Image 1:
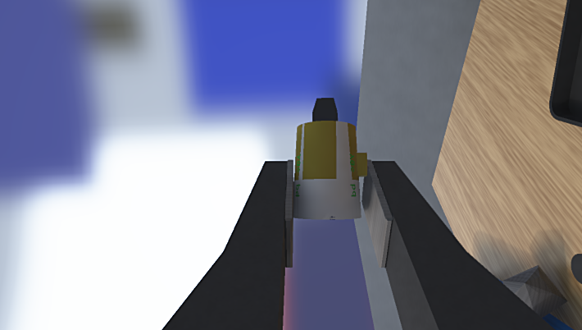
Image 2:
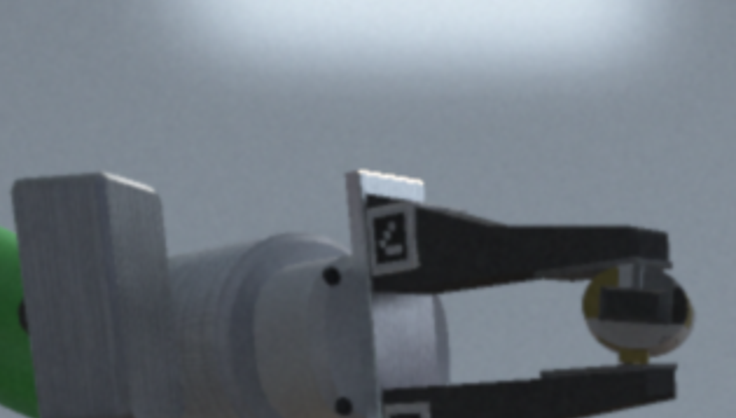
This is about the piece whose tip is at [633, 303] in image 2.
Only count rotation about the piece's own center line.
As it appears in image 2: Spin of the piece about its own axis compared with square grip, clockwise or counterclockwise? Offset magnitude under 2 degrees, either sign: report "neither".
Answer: Clockwise
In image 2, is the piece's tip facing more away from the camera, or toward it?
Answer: Toward
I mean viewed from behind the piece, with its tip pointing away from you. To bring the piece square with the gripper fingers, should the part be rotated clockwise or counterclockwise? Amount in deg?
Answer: Clockwise, 7 degrees
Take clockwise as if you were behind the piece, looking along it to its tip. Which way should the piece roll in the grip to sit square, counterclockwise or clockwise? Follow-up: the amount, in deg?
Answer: Clockwise, 7 degrees
